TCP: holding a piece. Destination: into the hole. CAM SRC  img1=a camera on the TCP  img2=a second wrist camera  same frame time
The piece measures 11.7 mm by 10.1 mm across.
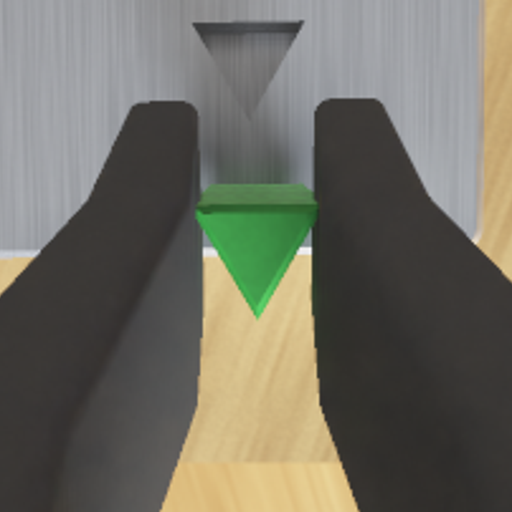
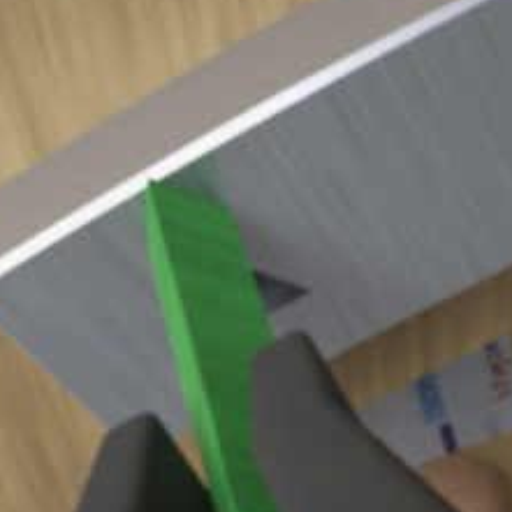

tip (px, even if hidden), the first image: x=256, y=210
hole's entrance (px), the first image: x=248, y=54
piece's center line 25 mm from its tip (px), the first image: x=257, y=222
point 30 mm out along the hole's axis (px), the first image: x=248, y=29
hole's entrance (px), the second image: x=253, y=297
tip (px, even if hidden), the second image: x=173, y=208
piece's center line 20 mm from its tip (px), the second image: x=204, y=313
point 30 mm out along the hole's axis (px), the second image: x=307, y=465
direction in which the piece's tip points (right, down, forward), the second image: [-0.18, -0.78, 0.60]
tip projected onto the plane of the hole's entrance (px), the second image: x=173, y=207
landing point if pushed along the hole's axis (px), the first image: x=256, y=209

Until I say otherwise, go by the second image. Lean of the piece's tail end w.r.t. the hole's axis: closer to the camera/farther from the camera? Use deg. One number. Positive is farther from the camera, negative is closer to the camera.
-1

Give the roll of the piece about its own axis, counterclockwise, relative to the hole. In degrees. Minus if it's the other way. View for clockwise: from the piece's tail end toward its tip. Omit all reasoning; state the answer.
0

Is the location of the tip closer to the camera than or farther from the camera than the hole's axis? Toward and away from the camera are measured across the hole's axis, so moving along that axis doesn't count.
closer

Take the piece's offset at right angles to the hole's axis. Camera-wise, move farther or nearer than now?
Farther

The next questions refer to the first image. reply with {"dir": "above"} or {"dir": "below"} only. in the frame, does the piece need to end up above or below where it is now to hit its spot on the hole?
{"dir": "above"}

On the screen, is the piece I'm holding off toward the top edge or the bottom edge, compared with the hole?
bottom
